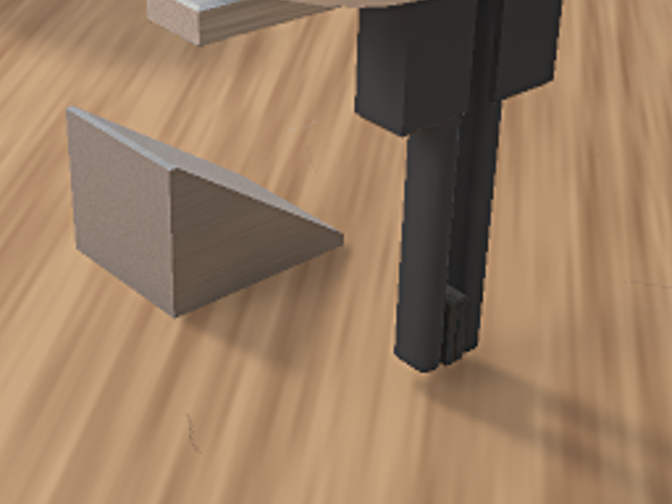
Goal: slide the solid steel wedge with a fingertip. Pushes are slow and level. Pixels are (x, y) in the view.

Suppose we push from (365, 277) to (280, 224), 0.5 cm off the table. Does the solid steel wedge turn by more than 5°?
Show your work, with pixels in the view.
In the view, it goes mostly left.
The center of mass is at (185, 209). Projected to the push's height, it's at (186, 238).
The push's line passes above the center of mass.
Pushing left, above the center of mass, turns it counterclockwise.
Answer: Yes
